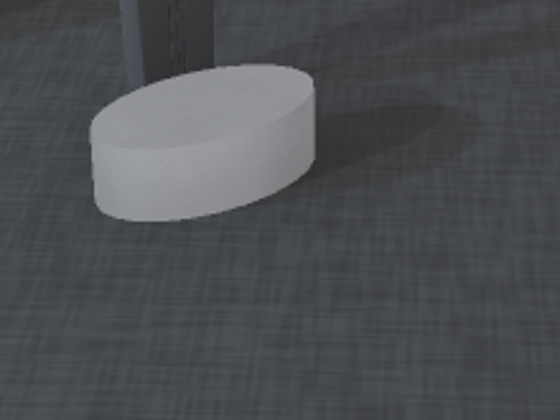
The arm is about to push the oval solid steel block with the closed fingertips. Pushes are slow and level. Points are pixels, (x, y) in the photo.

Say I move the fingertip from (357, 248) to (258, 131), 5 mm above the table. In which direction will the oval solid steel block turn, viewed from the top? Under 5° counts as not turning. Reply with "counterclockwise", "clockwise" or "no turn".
counterclockwise
